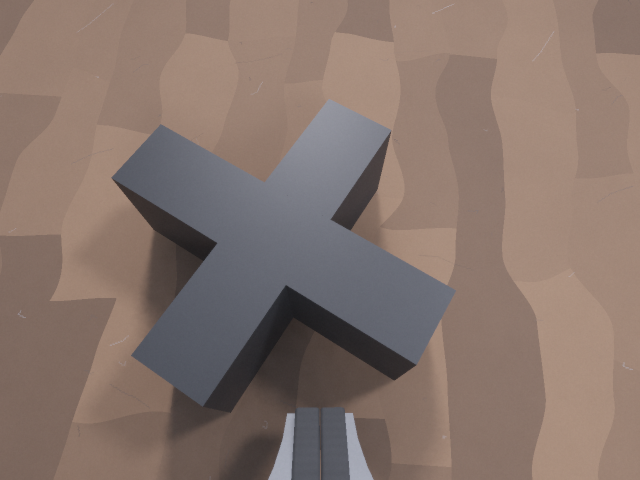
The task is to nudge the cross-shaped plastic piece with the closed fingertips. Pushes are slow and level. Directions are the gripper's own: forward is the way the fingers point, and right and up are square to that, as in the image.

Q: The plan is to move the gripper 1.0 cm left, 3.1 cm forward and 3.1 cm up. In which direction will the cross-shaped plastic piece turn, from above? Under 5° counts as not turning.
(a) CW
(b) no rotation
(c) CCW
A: b
